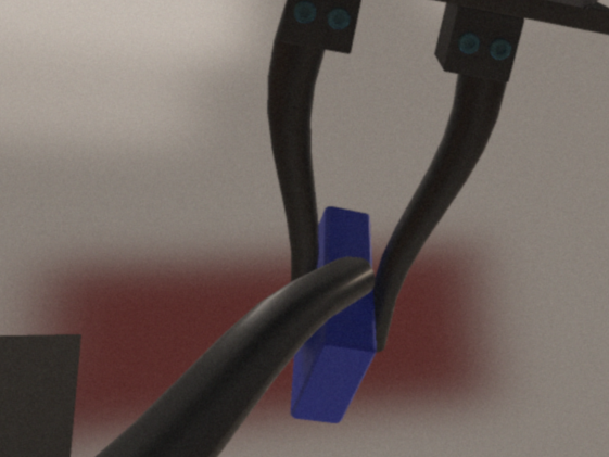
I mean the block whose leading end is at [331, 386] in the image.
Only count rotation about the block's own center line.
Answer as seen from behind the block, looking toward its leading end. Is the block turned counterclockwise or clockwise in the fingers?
Counterclockwise
